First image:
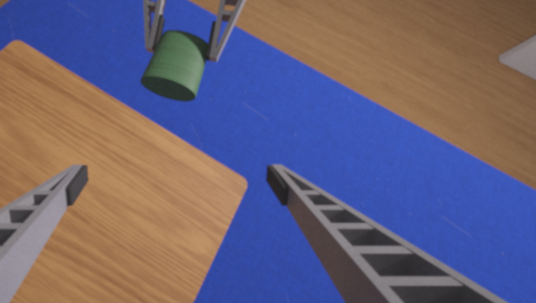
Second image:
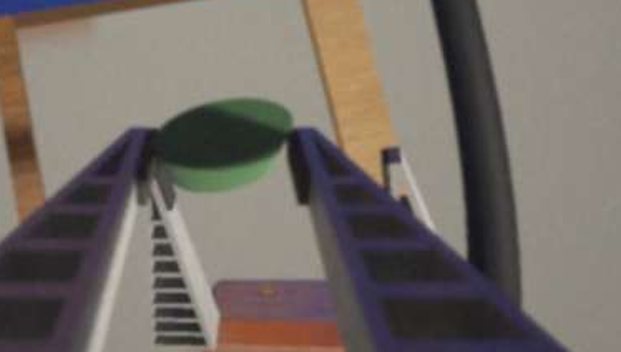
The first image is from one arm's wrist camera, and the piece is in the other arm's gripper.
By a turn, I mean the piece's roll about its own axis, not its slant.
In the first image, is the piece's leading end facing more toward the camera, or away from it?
toward
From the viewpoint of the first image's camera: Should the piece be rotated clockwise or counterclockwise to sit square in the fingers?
counterclockwise
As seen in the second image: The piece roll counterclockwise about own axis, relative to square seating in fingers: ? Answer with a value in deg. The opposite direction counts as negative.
11.6
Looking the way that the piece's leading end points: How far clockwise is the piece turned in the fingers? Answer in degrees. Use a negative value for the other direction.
-11.6
